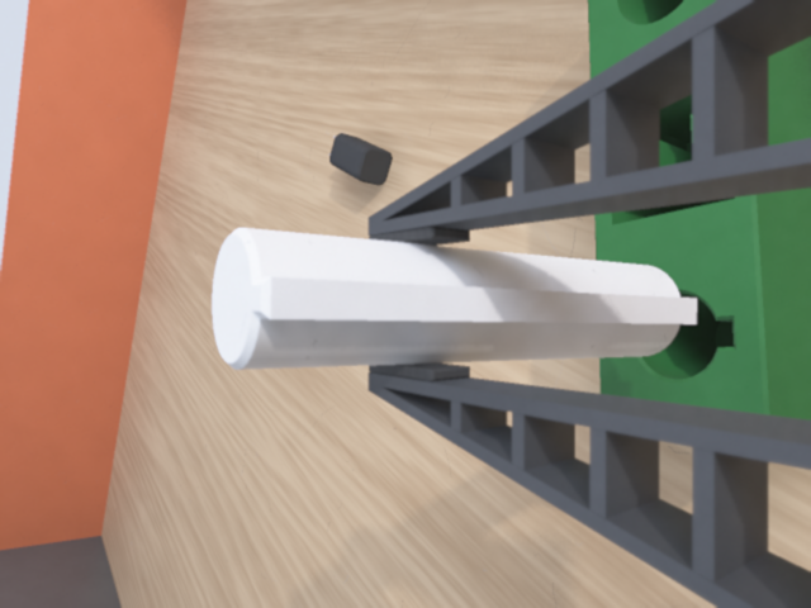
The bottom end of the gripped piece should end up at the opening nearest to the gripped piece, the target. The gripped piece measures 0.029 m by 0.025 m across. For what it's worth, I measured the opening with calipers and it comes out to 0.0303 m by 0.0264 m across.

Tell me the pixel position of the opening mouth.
(673, 335)
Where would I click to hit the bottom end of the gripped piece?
(643, 310)
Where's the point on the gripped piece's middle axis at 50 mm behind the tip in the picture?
(506, 306)
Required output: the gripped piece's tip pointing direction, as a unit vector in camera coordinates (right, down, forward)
[0.84, 0.02, 0.54]
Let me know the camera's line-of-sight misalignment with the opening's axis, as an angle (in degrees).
30 degrees
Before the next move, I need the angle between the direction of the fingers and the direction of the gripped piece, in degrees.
95 degrees
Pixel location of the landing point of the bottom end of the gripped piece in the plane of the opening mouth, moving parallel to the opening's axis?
(688, 315)
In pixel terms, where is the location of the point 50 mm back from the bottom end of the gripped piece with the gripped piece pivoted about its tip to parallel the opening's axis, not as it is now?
(517, 297)
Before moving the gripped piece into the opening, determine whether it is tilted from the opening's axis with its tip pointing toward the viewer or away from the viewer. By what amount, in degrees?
Toward, 4 degrees
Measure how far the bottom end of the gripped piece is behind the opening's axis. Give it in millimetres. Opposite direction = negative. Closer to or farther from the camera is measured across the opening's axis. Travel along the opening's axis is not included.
-3.9
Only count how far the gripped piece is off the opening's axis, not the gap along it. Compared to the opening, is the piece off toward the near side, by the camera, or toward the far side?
Toward the near side, 3.9 mm.
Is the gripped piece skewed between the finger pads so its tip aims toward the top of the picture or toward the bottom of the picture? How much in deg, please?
Down, 1 degree
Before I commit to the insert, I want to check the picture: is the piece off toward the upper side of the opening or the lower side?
It's off toward the upper side in the picture.
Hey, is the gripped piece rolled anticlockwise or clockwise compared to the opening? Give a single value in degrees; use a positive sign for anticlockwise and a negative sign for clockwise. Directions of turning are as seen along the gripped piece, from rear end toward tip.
-5
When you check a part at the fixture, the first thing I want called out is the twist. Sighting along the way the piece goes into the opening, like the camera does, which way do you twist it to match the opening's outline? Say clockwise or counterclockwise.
counterclockwise
